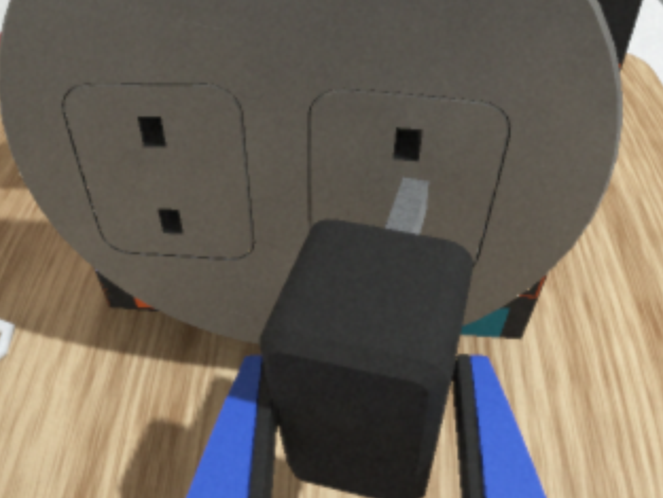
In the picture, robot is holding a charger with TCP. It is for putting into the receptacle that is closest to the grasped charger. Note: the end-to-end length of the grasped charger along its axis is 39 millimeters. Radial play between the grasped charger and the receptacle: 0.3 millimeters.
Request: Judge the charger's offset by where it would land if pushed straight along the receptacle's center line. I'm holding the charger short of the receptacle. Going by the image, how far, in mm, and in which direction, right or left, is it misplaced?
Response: 2 mm, right
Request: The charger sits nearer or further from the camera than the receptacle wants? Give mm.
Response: Further, 1 mm.
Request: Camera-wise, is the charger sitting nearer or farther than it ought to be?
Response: farther
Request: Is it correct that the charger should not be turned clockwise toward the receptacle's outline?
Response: No
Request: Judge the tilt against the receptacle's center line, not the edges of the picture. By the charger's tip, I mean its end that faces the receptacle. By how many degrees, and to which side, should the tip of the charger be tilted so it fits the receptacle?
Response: 11.7° to the left
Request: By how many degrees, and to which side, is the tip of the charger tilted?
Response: 11.7° to the right
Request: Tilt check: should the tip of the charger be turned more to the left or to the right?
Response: left
